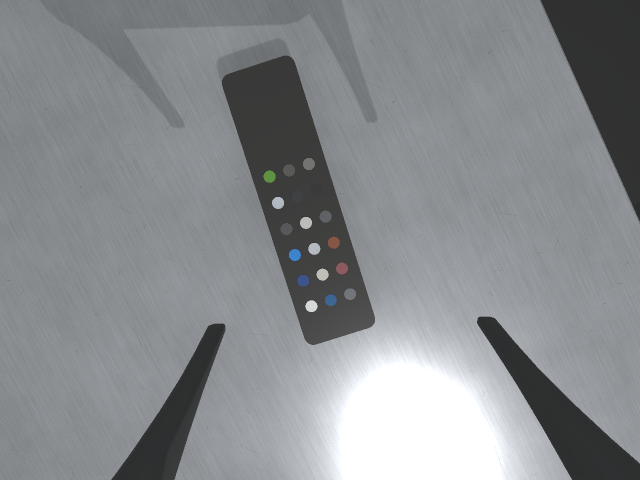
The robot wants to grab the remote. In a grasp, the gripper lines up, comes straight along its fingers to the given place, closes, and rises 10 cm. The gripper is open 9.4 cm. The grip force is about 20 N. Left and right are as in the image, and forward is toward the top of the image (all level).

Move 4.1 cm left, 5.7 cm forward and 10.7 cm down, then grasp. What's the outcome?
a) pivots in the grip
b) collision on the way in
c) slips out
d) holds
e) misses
d

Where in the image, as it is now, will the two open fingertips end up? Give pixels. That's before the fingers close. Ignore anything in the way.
(195, 188) and (350, 184)

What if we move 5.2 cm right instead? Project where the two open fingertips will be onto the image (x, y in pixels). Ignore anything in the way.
(363, 327) and (616, 320)

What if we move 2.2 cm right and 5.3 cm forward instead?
(282, 185) and (539, 177)
